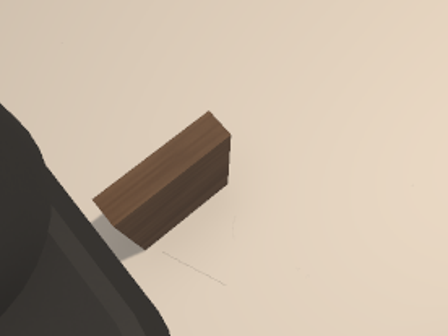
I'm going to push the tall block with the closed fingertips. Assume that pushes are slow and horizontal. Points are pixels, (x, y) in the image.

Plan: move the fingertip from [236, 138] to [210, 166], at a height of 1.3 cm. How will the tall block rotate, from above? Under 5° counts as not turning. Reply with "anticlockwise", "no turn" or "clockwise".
no turn
